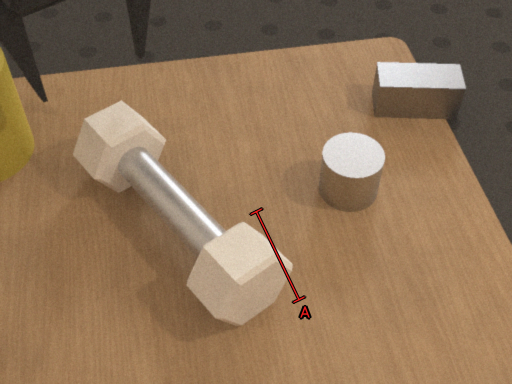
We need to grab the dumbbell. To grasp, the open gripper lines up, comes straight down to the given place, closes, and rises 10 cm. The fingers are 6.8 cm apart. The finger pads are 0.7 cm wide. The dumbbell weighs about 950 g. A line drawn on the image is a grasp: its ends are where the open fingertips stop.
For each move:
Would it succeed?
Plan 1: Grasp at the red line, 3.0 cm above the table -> No
